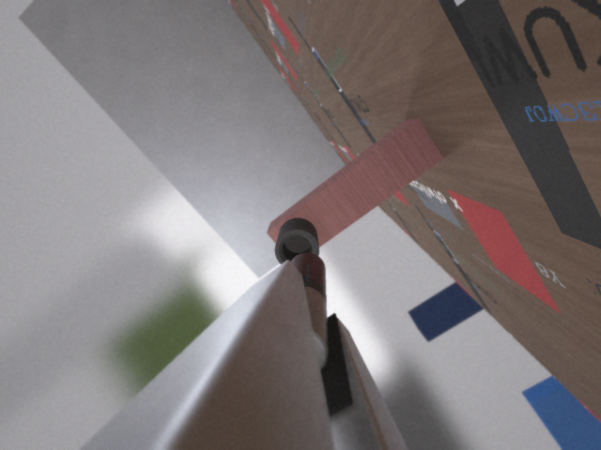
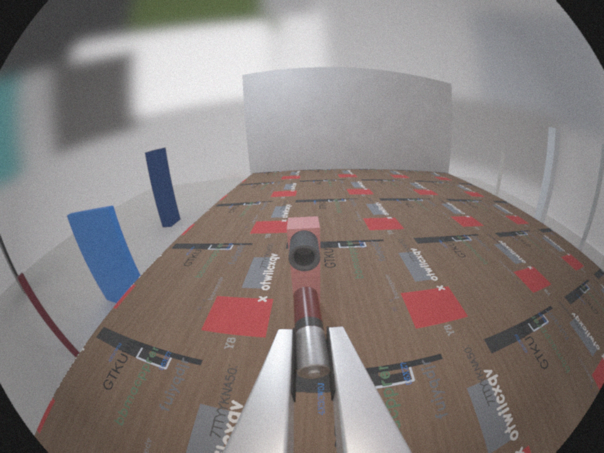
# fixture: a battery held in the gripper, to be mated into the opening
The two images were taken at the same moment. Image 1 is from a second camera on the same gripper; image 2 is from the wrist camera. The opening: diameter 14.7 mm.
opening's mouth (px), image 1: (297, 250)
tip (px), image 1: (307, 269)
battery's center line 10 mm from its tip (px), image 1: (306, 280)
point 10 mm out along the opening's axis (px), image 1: (296, 258)
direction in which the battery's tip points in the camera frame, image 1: [0.07, -0.25, 0.97]
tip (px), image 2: (305, 295)
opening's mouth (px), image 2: (304, 258)
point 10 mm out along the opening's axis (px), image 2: (304, 267)
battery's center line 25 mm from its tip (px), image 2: (309, 328)
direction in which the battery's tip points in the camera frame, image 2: [-0.06, -0.40, 0.92]
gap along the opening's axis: 30 mm
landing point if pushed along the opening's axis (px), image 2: (304, 265)
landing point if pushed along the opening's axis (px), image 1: (306, 243)

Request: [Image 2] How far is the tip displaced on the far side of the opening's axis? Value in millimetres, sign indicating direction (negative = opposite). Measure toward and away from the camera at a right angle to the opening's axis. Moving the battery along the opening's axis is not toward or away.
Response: 6

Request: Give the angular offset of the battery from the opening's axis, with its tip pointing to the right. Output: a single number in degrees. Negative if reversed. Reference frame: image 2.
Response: -3

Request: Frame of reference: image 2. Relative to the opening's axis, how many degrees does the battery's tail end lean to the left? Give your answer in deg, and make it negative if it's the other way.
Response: -3

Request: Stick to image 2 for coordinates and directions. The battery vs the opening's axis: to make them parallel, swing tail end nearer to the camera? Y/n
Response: no
